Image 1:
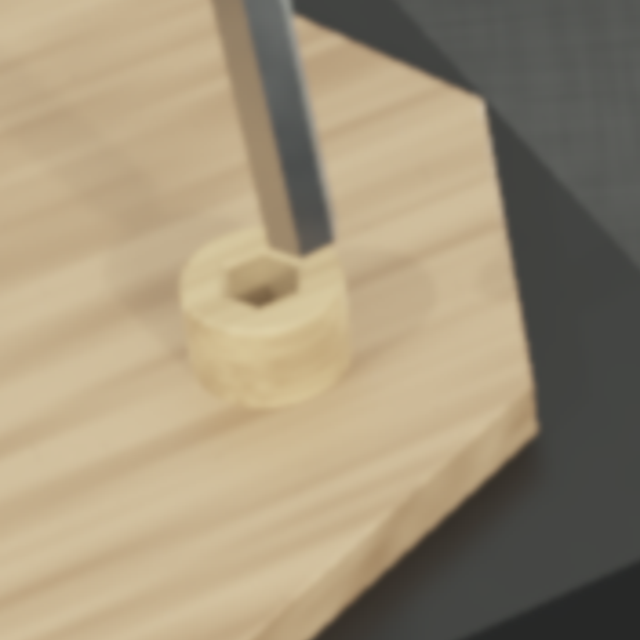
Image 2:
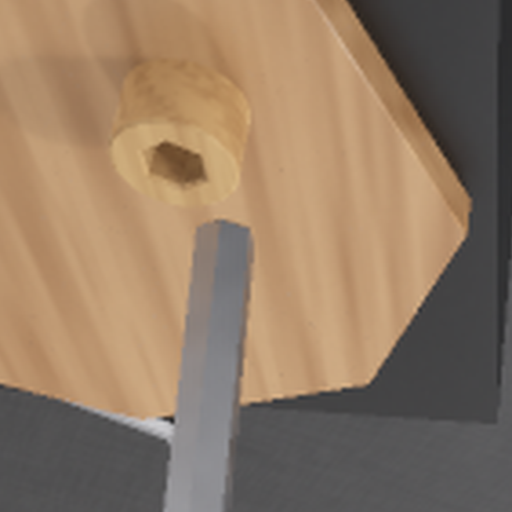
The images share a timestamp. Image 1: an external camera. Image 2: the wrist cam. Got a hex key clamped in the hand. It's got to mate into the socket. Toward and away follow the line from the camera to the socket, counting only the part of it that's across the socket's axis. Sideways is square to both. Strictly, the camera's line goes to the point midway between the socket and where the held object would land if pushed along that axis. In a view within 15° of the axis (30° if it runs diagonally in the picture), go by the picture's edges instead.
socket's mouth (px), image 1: (261, 277)
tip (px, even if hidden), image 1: (303, 235)
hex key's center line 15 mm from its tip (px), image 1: (277, 120)
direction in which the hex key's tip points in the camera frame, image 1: [0.08, 0.65, 0.76]
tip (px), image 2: (226, 233)
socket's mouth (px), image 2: (173, 166)
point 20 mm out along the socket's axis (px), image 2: (144, 302)
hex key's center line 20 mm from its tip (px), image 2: (210, 386)
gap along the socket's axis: 10.4 mm
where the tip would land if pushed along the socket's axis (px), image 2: (239, 163)
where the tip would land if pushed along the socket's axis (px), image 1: (314, 319)
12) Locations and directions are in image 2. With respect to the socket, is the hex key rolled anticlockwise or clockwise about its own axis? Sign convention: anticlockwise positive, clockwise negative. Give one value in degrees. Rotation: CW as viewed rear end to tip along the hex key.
0.0
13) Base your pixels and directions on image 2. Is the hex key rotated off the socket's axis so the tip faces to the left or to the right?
left
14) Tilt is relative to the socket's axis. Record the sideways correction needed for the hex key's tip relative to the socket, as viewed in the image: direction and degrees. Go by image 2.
Right, 4.3°
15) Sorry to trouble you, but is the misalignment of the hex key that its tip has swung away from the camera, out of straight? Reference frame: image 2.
No
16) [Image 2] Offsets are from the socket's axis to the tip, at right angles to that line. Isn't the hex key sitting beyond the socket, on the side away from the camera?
No
